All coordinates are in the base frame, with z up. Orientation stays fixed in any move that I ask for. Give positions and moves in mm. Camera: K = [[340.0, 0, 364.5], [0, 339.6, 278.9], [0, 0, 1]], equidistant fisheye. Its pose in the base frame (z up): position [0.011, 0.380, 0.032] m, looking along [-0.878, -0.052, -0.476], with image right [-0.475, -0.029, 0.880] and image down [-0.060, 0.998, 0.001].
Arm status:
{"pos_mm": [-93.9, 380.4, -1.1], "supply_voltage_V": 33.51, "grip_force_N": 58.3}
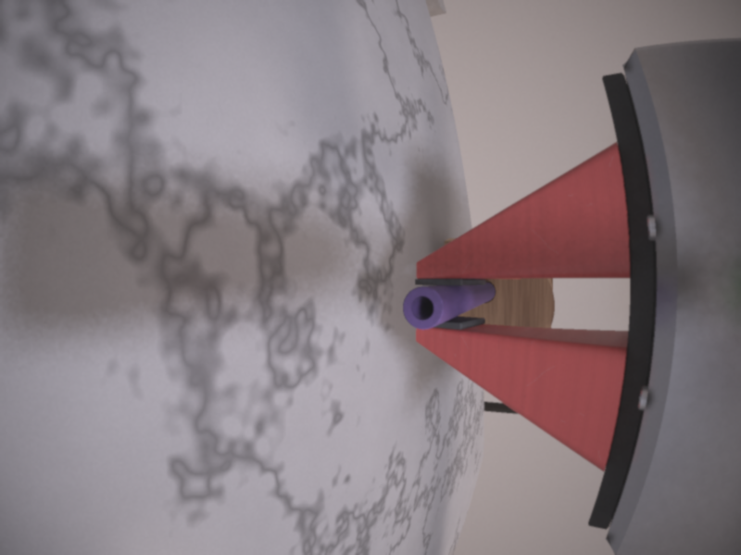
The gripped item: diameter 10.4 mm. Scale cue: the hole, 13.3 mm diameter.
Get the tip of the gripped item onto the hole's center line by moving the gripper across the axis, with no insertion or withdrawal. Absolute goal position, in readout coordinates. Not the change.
[-94.0, 380.6, -2.8]
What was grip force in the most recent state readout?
58.3 N
